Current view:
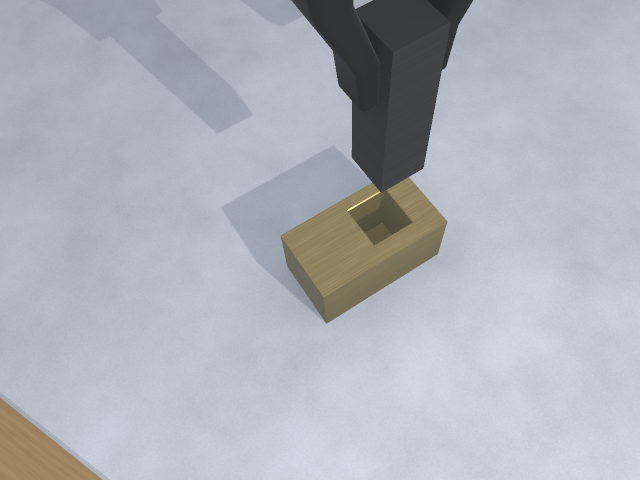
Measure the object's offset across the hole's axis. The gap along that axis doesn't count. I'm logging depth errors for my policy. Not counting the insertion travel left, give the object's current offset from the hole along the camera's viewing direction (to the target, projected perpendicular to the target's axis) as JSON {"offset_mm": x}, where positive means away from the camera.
{"offset_mm": -0.9}

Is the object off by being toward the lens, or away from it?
Toward the lens, 0.9 mm.

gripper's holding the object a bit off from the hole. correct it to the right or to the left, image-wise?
to the left
